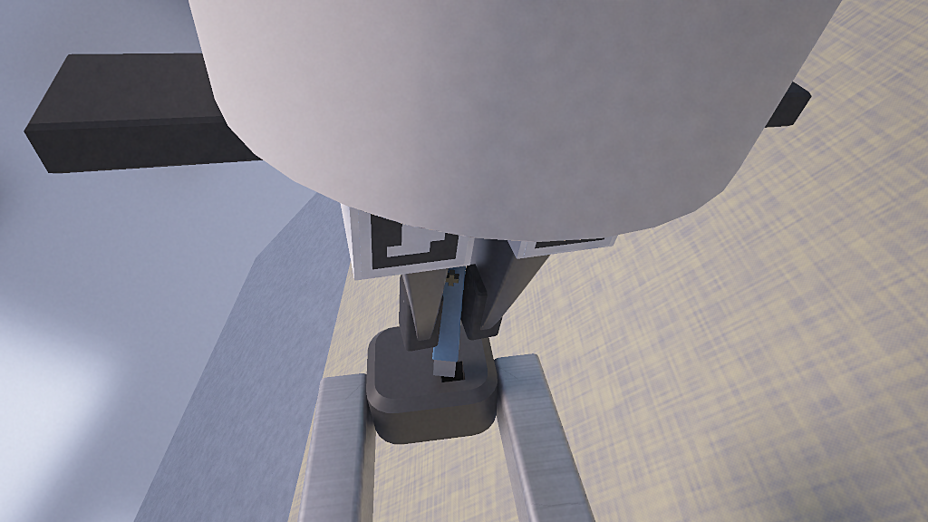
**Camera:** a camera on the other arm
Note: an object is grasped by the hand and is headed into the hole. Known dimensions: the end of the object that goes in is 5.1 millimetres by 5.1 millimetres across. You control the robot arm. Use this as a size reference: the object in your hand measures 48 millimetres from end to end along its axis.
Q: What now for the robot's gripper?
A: Tilt the object's tail end 6° left, pivoting on its tip. Turn it 11° counterclockwise, as seen from its tail end. Shift the object 1.8 mm right. Then slide it straight in.
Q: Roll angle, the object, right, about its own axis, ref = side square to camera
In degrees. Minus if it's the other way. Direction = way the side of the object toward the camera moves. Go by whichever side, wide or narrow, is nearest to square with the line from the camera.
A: -2
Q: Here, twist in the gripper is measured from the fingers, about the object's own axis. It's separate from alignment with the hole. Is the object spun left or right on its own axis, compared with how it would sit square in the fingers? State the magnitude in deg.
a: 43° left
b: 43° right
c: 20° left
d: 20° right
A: c
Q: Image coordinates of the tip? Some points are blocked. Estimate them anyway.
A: (444, 368)
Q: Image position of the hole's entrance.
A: (452, 371)
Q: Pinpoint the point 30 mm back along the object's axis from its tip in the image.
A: (452, 273)
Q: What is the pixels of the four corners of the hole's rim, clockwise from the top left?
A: (440, 363), (462, 361), (465, 379), (442, 382)
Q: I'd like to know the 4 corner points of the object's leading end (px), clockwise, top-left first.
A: (435, 358), (456, 360), (454, 377), (433, 375)
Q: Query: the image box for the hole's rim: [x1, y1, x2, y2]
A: [440, 361, 465, 382]
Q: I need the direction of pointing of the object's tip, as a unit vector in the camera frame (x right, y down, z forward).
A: [-0.08, 0.78, 0.63]
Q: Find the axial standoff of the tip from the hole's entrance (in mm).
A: 1.8 mm
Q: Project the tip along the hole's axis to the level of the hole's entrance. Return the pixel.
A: (445, 372)
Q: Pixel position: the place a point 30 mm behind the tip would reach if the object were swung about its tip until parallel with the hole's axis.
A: (437, 274)
